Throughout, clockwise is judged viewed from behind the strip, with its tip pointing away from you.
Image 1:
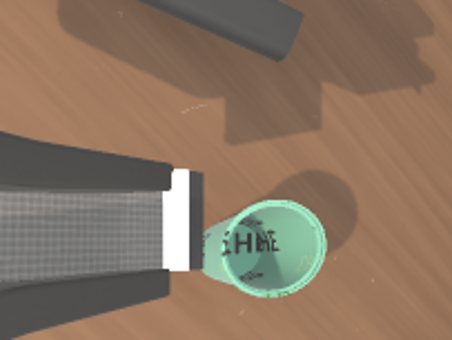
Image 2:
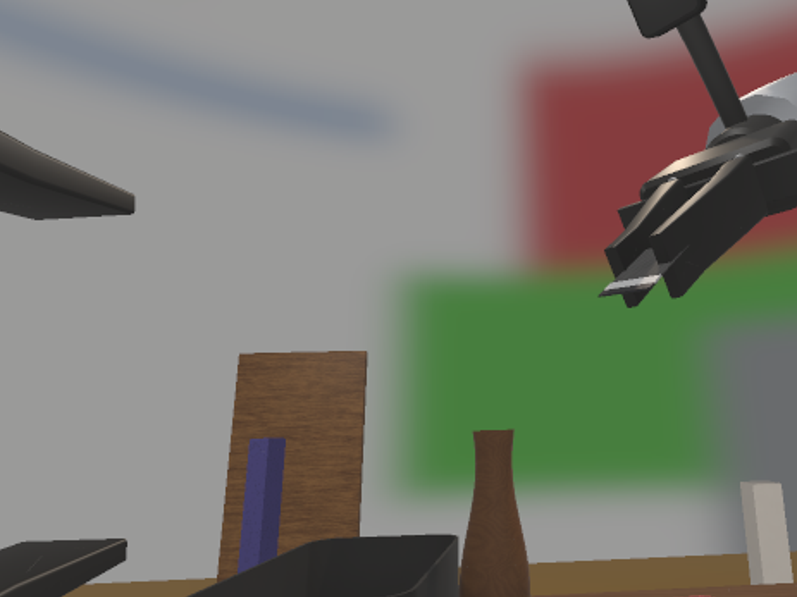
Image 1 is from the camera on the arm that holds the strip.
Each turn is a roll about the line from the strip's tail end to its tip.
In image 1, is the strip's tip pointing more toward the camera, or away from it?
away
